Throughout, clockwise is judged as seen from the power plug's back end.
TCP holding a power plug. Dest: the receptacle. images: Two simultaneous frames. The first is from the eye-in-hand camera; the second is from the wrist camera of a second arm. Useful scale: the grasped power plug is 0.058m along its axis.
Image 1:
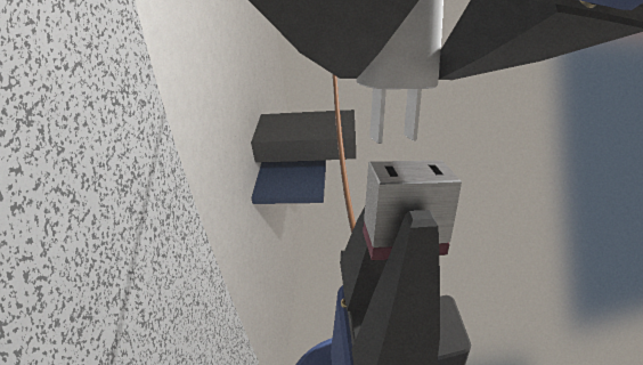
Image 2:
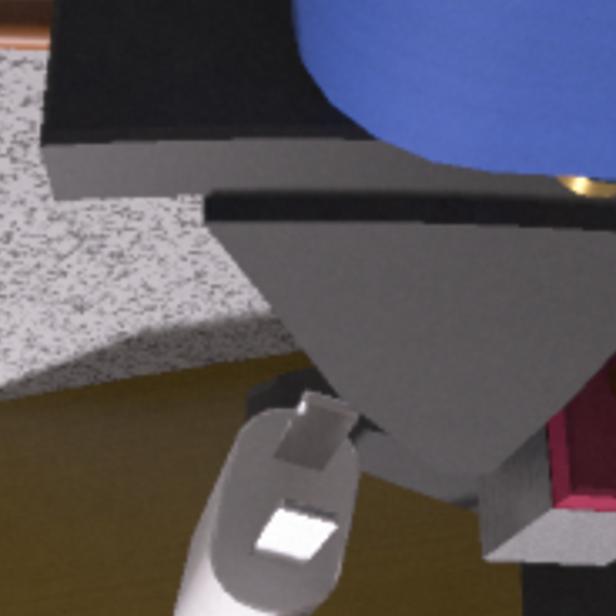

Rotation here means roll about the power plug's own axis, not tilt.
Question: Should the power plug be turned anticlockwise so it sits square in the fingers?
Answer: no
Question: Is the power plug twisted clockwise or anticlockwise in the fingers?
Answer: anticlockwise
